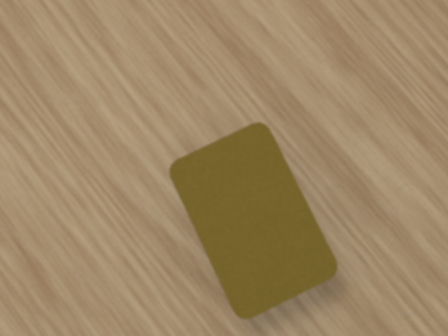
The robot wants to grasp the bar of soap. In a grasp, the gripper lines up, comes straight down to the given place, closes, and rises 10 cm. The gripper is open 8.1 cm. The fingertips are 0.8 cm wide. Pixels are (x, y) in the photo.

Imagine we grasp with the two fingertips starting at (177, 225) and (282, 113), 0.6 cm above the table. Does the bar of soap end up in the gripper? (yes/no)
yes
